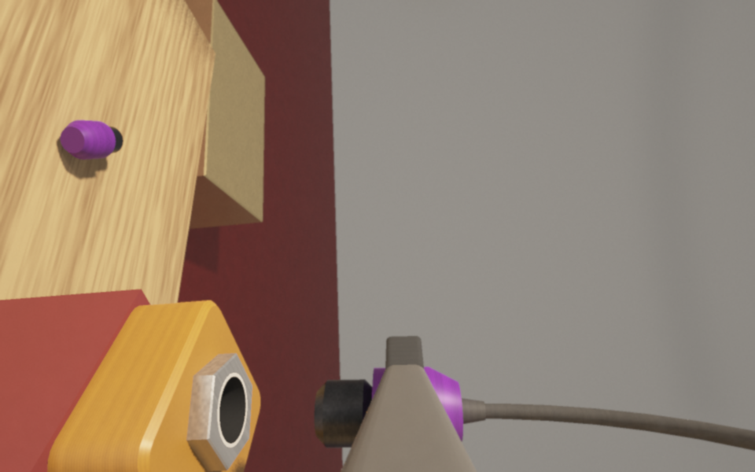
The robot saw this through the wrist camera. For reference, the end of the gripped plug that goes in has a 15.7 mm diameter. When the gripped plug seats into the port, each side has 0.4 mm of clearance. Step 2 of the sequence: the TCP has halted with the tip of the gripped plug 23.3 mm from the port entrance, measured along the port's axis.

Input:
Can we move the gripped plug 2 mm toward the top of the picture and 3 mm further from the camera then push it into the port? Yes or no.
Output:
No. Tilt the gripped plug's back end 5 deg nearer to the camera, pivoting on its tip. Then make that move, and push it straight in.
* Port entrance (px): [233, 409]
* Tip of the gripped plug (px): [318, 413]
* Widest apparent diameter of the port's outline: 67 px
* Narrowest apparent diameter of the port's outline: 26 px
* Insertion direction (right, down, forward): [-0.99, 0.09, 0.12]
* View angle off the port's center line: 66 deg
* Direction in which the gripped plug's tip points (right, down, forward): [-1.00, 0.03, 0.05]
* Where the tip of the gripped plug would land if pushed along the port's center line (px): [228, 417]
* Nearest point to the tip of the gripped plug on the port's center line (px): [321, 405]
